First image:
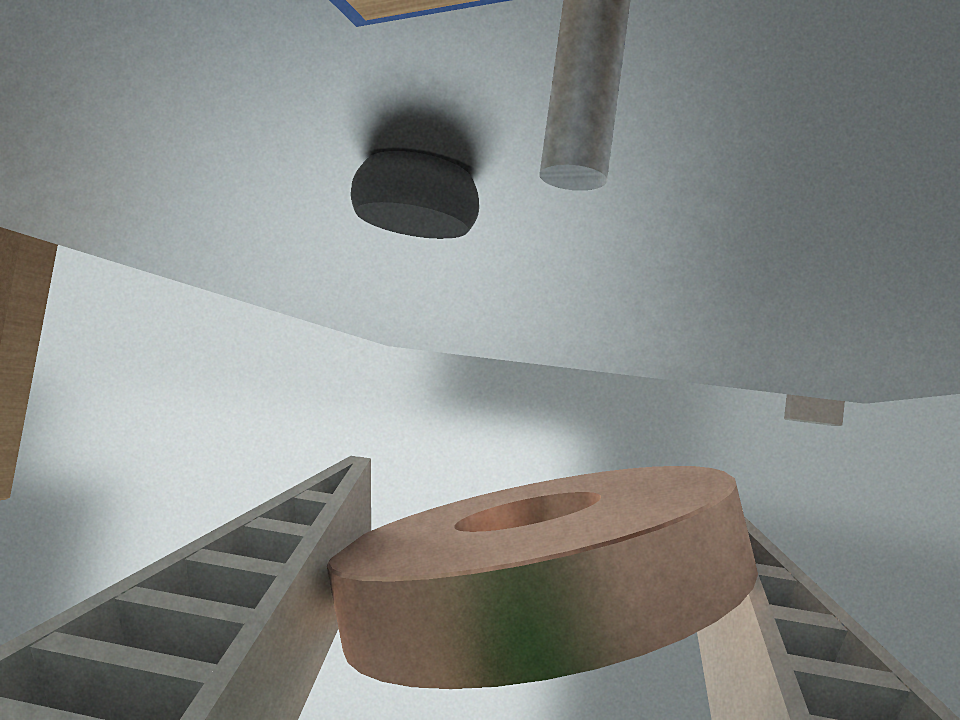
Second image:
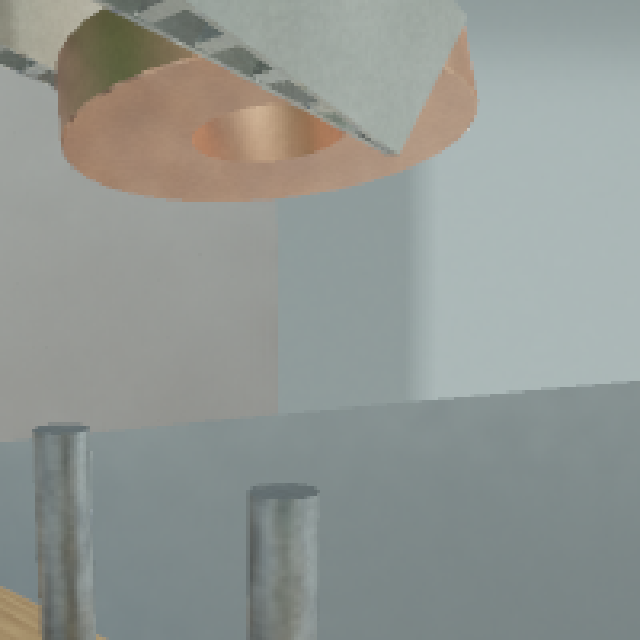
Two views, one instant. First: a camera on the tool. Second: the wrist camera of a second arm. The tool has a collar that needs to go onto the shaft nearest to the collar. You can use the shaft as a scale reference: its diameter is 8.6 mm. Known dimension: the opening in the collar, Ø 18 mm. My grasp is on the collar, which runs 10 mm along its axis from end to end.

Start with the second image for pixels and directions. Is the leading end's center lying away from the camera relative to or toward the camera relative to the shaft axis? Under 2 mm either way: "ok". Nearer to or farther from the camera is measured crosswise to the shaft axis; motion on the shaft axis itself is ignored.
ok
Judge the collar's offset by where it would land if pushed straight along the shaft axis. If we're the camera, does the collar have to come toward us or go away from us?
away from us
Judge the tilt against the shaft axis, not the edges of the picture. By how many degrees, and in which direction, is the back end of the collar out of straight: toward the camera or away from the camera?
19°, away from the camera
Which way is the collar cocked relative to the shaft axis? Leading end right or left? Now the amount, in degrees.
right, 6 degrees
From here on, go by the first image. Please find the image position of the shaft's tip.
[572, 178]
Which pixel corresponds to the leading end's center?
[527, 510]
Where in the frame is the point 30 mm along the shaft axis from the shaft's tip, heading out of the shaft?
[541, 412]
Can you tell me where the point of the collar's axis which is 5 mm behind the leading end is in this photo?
[536, 551]
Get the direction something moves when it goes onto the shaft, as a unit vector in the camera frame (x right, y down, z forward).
[0.14, -0.99, 0.07]
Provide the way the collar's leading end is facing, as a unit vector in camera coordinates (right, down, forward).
[-0.21, -0.97, 0.08]
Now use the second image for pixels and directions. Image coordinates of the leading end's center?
[270, 134]
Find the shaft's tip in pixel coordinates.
[283, 491]
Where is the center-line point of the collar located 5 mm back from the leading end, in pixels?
[265, 94]
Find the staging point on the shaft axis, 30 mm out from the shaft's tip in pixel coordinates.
[283, 238]
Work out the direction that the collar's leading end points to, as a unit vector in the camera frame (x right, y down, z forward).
[0.08, 0.99, -0.12]
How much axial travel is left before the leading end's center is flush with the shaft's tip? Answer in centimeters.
4.20 cm
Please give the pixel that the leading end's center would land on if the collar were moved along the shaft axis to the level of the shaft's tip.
[271, 492]
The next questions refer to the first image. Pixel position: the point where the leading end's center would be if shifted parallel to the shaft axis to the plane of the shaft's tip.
[572, 173]
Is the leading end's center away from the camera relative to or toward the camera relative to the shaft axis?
toward
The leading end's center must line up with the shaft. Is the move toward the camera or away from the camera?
away
